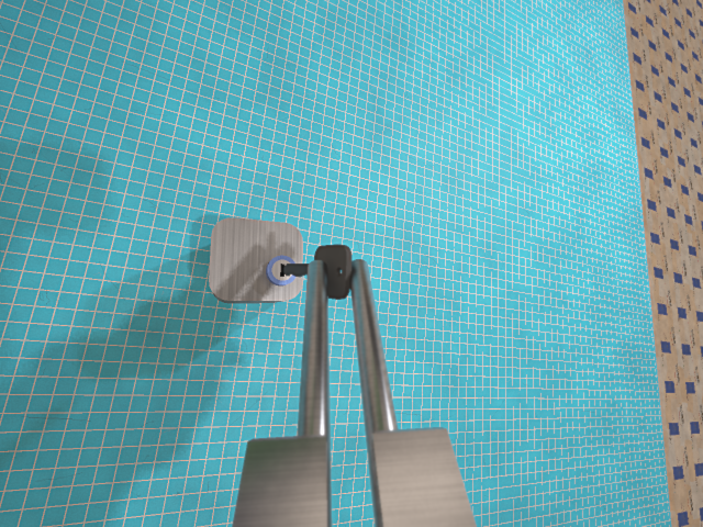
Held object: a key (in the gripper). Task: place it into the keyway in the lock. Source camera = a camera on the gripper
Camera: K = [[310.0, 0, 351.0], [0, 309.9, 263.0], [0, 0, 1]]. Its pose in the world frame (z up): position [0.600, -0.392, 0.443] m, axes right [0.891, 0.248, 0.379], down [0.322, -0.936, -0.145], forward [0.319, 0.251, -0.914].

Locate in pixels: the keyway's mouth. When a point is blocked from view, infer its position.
(282, 270)
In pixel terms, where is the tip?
(285, 269)
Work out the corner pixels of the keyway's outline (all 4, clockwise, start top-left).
(280, 263), (284, 263), (284, 276), (280, 276)
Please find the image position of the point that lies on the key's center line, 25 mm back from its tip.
(310, 270)
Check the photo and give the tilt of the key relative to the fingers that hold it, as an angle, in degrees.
50
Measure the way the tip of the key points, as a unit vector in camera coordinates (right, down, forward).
[-0.66, 0.00, 0.75]
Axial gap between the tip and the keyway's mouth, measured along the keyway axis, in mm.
Hard to tell from nearly end-on: probably 8 to 29 mm. A look from the side would settle it.
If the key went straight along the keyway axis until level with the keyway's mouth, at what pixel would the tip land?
(278, 274)
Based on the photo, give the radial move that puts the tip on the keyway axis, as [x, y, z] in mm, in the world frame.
[1.5, 3.4, 0.0]
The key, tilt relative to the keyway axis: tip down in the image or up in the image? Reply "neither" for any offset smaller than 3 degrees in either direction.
Up
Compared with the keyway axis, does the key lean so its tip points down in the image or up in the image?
Up
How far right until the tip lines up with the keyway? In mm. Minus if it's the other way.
2.3
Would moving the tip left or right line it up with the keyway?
Right
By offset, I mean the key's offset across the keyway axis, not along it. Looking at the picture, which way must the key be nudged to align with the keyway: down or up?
Up
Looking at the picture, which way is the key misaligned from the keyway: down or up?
Down
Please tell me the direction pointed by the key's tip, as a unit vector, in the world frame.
[-0.35, 0.03, -0.94]
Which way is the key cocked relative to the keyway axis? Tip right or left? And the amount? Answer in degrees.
19 degrees left
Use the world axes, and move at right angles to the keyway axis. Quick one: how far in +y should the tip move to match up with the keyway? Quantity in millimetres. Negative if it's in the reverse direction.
3.4
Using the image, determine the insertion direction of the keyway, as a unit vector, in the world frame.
[0.00, 0.00, -1.00]
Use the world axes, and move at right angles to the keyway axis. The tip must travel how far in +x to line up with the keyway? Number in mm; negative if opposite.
1.5
